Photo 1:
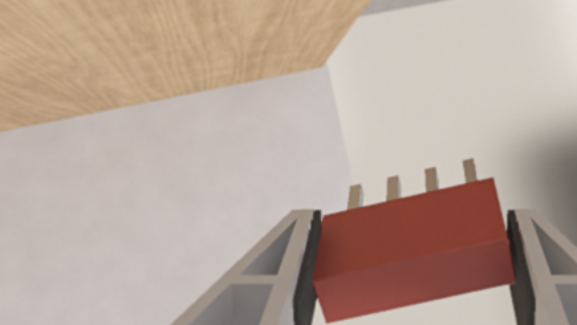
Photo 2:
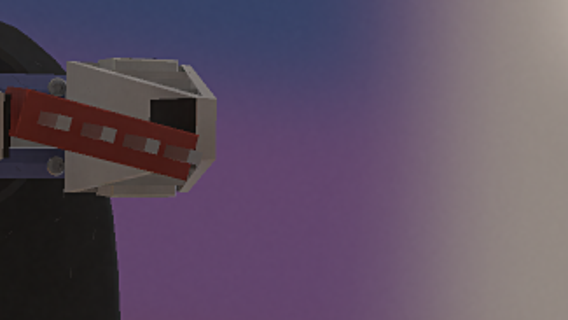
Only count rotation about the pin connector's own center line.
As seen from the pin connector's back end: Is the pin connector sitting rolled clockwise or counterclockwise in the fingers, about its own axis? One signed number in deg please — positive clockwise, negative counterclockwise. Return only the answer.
-13.9

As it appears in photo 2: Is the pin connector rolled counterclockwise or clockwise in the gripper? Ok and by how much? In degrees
13.9 deg clockwise
